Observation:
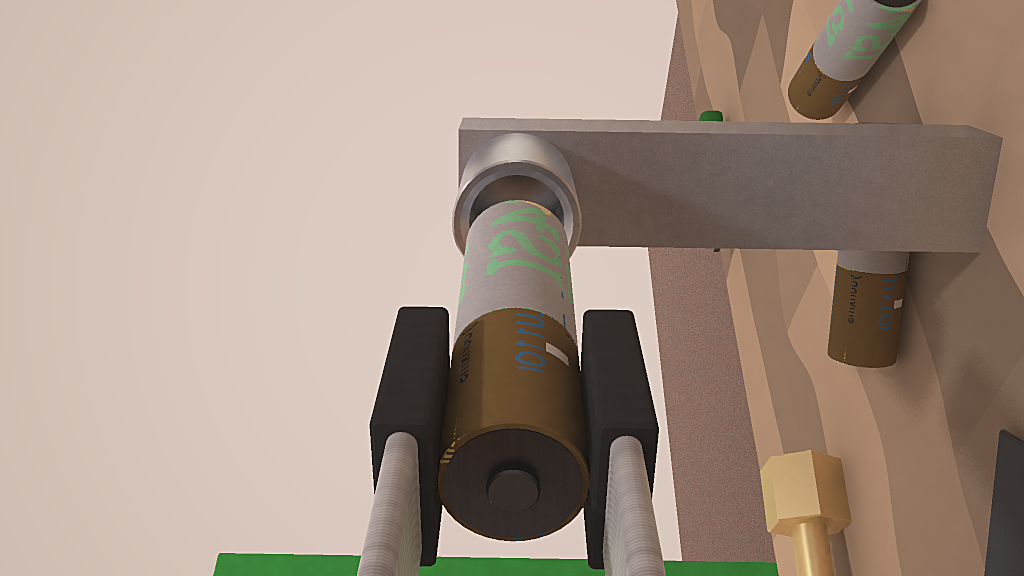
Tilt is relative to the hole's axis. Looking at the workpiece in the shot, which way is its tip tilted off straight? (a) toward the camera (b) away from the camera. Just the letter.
a
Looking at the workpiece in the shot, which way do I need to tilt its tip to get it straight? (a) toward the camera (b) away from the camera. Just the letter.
b
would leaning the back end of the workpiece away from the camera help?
no
